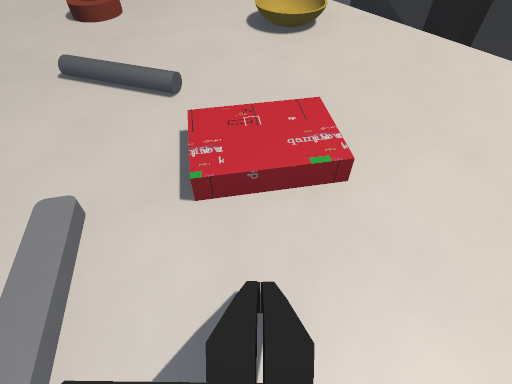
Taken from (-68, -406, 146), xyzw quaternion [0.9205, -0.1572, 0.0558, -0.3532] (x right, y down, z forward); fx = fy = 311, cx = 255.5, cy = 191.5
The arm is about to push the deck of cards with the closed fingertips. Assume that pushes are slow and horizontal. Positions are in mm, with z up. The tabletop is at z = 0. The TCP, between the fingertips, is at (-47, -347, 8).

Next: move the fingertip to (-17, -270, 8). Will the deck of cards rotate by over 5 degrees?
No

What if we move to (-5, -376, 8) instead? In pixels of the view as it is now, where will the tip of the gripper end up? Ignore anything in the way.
(372, 320)
